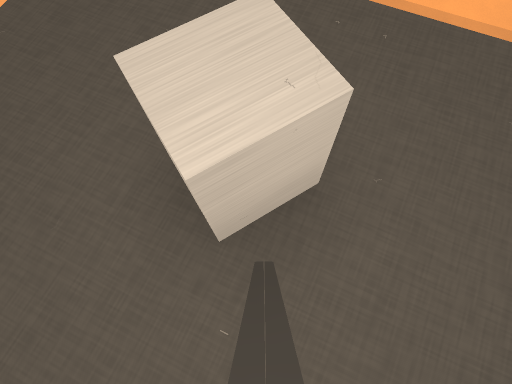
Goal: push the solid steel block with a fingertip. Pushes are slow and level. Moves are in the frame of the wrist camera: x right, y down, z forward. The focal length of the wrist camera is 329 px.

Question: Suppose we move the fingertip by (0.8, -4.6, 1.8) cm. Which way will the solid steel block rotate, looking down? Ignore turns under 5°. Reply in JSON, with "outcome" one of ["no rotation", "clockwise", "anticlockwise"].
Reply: {"outcome": "anticlockwise"}

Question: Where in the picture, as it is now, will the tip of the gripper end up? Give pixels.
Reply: (284, 127)

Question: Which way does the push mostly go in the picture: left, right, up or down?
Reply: up

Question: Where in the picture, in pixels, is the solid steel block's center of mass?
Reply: (237, 133)

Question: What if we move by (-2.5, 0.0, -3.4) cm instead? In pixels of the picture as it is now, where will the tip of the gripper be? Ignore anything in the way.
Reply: (136, 311)

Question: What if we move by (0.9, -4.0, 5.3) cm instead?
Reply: (281, 154)

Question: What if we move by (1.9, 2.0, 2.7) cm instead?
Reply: (311, 306)

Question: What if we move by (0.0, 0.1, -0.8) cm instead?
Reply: (264, 279)

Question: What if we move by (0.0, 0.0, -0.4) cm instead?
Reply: (264, 273)

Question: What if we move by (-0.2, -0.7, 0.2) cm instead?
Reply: (255, 245)

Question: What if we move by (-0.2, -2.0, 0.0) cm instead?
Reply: (255, 202)
